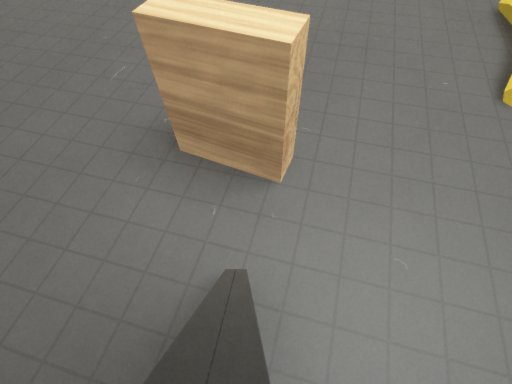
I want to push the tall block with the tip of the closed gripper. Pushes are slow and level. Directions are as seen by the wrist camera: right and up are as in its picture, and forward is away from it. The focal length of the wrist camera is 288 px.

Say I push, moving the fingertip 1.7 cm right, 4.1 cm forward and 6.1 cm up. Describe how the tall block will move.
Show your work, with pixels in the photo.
The push goes from (236, 280) to (275, 138).
In the photo, it goes mostly up.
The center of mass is at (229, 99). Projected to the push's height, it's at (234, 145).
The push's line passes right of the center of mass.
Pushing up, right of the center of mass, turns it counterclockwise.
Answer: It slides, and turns counterclockwise by about 40° (seen from above).
